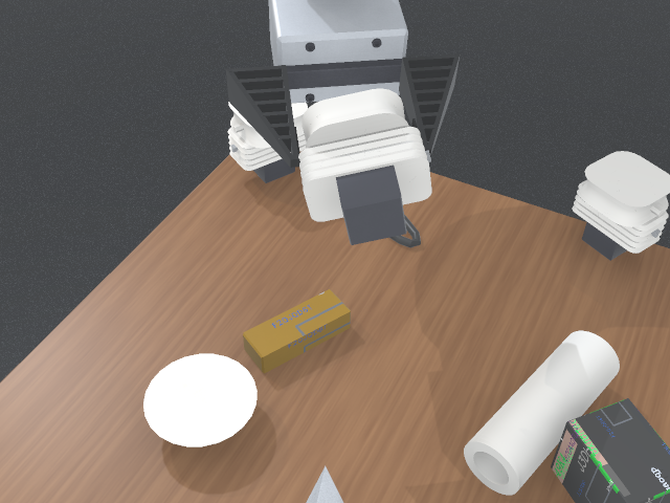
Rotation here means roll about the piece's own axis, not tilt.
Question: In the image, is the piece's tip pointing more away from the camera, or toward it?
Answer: Toward

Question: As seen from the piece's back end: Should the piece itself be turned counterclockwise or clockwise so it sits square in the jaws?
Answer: Counterclockwise

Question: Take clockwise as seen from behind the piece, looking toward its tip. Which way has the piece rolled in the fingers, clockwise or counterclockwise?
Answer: Clockwise

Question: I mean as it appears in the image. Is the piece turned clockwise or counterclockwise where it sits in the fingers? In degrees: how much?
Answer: Counterclockwise, 11 degrees
